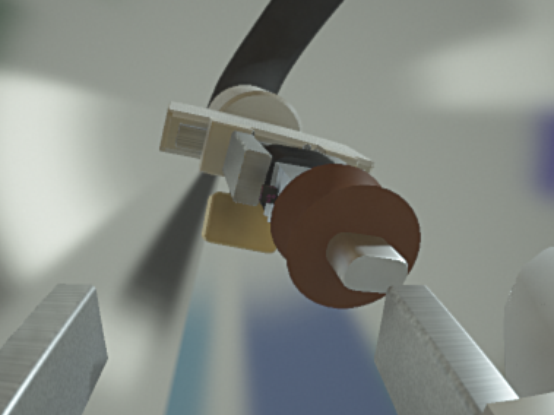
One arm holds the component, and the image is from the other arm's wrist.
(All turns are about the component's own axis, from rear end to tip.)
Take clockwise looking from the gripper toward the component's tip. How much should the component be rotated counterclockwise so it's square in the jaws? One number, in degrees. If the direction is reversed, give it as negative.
4

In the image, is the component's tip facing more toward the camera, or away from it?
toward

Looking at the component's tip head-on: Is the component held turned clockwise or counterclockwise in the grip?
counterclockwise

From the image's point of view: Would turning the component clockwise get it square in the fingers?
yes

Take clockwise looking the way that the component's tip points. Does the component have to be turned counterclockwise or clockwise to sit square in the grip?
counterclockwise
